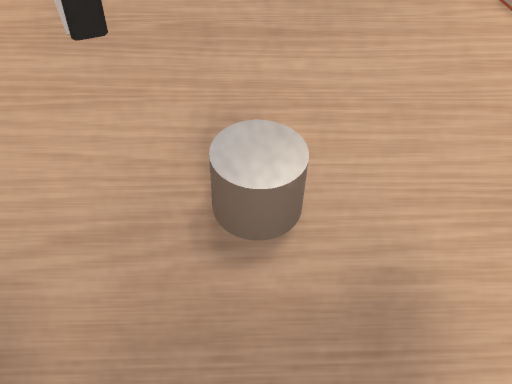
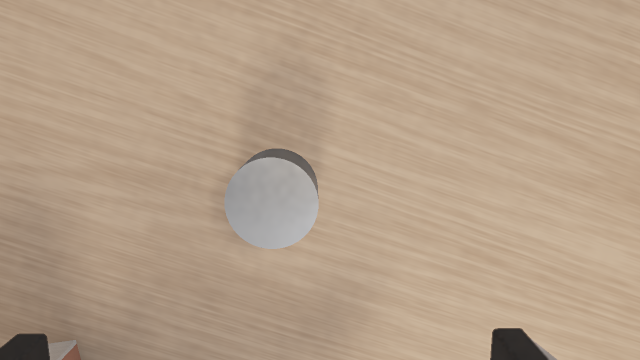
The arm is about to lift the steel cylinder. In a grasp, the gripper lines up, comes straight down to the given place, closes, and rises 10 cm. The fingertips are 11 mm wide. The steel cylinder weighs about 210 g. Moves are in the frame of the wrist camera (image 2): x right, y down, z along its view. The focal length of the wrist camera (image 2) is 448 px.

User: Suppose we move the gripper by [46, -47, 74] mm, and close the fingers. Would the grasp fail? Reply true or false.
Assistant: true

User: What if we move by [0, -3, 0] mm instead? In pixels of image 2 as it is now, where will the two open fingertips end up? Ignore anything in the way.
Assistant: [51, 347] and [489, 342]

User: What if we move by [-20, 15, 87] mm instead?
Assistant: [126, 313] and [364, 311]

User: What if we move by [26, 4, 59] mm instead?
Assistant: [223, 306] and [500, 303]

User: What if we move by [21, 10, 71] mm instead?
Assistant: [215, 311] and [473, 308]
